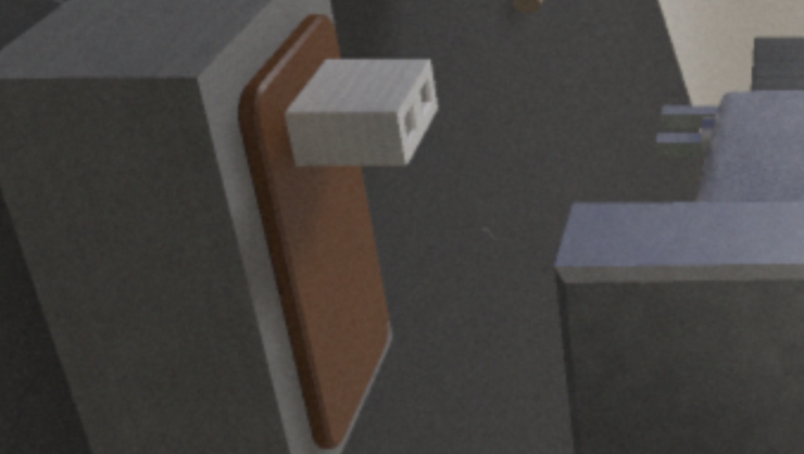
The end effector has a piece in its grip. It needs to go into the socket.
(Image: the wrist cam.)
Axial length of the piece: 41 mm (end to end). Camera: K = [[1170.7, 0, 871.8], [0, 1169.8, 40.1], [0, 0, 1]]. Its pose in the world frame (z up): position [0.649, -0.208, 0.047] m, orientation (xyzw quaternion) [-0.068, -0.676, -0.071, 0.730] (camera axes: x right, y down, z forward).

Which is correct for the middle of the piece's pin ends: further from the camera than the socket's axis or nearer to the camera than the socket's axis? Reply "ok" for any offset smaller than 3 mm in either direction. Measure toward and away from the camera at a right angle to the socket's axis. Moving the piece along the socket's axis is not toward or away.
ok

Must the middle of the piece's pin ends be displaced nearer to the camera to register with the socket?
no
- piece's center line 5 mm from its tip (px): (695, 130)

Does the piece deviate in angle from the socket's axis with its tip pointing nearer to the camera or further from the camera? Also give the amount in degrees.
0 degrees

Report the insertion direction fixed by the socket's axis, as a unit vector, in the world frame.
[0.00, 0.00, -1.00]
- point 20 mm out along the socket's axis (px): (560, 109)
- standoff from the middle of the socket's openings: 34.4 mm
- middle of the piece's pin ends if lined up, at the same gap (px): (661, 108)

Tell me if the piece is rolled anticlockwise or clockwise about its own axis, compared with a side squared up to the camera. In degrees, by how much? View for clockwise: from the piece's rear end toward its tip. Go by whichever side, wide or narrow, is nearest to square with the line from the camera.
anticlockwise, 30 degrees
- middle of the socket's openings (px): (418, 110)
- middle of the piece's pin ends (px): (660, 130)

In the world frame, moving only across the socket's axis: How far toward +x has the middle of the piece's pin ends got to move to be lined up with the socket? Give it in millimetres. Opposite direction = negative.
-2.5

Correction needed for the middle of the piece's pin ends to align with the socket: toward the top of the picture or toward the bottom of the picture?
up
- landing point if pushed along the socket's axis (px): (414, 133)
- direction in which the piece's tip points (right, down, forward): [-1.00, 0.00, -0.07]
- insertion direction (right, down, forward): [-1.00, 0.00, -0.08]
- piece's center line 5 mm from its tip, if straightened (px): (695, 130)
